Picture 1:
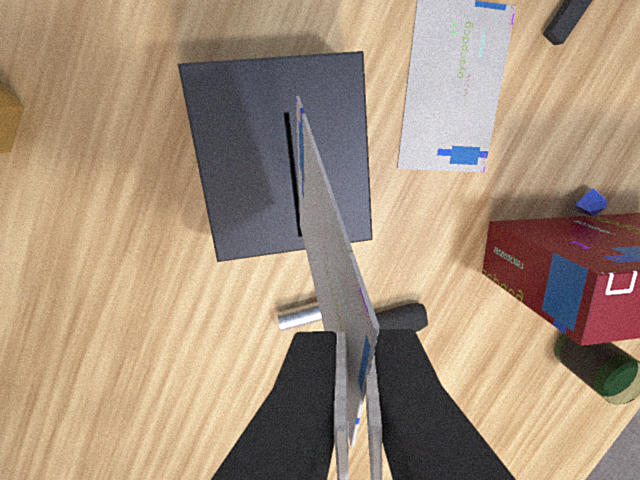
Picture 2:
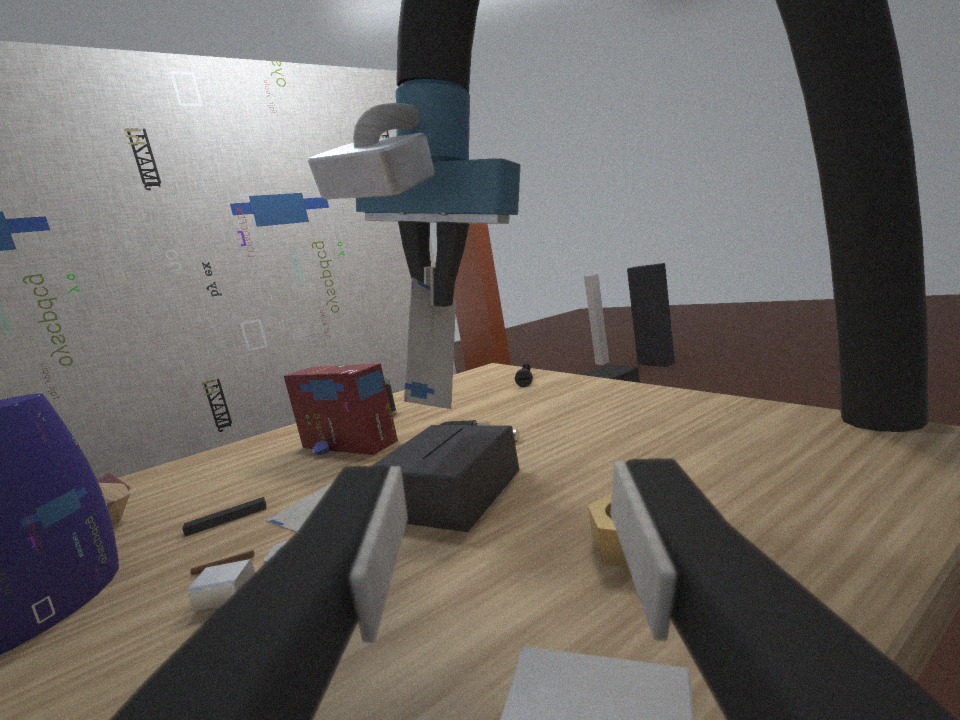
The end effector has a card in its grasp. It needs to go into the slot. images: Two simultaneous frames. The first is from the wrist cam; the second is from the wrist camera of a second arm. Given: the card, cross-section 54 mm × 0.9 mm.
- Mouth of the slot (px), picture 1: [293, 177]
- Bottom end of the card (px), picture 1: [299, 169]
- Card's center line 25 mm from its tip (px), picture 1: [311, 213]
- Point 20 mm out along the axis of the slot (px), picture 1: [298, 186]
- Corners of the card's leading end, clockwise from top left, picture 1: [296, 100], [299, 99], [302, 222], [299, 222]
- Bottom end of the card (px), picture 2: [429, 405]
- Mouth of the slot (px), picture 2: [444, 442]
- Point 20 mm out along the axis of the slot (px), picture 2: [438, 416]
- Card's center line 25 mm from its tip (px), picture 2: [431, 370]
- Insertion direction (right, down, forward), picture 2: [0.18, 0.97, 0.19]
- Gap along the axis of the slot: 31 mm
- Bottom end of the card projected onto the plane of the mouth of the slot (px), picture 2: [437, 447]
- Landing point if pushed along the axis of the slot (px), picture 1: [291, 158]

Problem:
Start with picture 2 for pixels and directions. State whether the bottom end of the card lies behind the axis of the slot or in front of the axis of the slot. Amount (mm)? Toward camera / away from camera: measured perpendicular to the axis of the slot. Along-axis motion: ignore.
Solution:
7 mm in front

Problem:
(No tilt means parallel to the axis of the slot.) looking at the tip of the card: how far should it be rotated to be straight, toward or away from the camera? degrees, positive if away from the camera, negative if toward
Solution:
+21°

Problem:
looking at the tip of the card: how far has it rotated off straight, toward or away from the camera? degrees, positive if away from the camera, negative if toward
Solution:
-21°

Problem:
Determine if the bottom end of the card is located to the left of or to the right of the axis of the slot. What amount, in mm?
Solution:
5 mm left

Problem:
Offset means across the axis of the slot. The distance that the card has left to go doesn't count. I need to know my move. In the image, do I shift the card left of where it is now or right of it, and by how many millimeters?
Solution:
Right of it, 5 mm

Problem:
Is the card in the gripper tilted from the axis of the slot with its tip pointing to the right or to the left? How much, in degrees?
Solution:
14° left

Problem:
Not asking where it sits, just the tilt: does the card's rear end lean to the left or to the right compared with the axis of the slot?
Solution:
Right

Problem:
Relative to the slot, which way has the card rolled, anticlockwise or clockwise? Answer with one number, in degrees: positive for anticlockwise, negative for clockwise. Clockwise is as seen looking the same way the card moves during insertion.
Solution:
-2

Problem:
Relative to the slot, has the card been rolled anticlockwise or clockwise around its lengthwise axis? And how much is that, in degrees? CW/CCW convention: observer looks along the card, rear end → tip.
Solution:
2° clockwise

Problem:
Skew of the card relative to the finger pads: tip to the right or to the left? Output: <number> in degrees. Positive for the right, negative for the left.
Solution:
13
